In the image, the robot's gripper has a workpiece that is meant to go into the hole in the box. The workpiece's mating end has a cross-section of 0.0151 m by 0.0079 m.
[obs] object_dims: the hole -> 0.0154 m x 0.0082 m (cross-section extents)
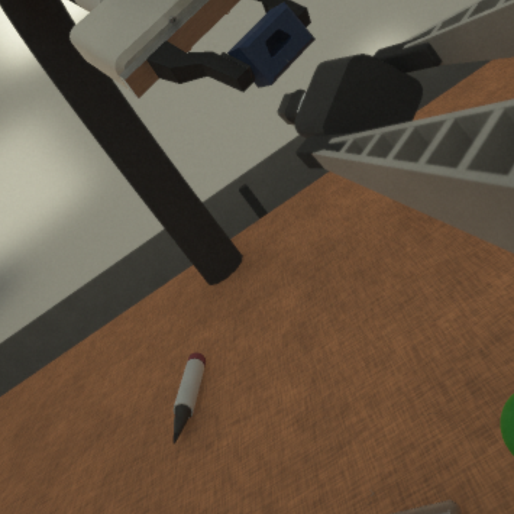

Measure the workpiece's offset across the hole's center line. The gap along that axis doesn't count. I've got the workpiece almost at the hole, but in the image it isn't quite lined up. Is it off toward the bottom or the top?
bottom
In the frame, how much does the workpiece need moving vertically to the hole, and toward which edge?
30.8 mm, toward the top edge
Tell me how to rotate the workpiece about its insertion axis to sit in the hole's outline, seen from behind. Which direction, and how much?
Clockwise, 23.1 degrees
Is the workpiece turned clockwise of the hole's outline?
No.
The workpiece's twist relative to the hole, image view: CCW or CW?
CCW
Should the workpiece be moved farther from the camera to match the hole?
Yes
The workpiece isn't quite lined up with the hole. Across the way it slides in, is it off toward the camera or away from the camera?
toward
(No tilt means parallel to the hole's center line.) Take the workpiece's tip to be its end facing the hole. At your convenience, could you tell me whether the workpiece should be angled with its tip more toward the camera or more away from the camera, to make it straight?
Toward
